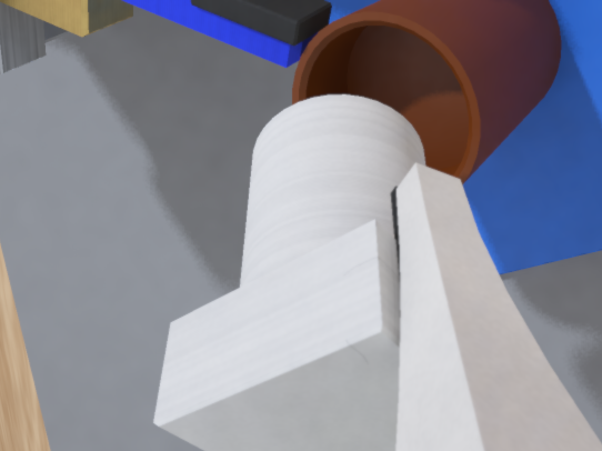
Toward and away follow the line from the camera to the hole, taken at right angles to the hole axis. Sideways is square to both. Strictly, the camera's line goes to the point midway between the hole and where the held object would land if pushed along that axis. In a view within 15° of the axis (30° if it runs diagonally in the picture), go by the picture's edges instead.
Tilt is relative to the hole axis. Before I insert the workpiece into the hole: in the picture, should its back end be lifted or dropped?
Lifted
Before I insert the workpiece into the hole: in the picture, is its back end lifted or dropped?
Dropped
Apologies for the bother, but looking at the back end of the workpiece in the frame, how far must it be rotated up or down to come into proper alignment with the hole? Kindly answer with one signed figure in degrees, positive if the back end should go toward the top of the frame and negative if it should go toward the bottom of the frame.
+32°
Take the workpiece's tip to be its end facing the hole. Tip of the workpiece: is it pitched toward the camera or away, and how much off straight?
Away, 11°
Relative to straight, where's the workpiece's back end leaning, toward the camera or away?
It's leaning toward the camera.
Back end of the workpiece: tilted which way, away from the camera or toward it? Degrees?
Toward the camera, 11°
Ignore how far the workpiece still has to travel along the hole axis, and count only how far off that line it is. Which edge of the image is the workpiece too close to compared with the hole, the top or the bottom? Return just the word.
bottom
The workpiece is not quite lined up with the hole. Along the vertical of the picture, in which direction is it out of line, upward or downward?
Downward
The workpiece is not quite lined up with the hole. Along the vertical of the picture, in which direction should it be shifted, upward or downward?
Upward
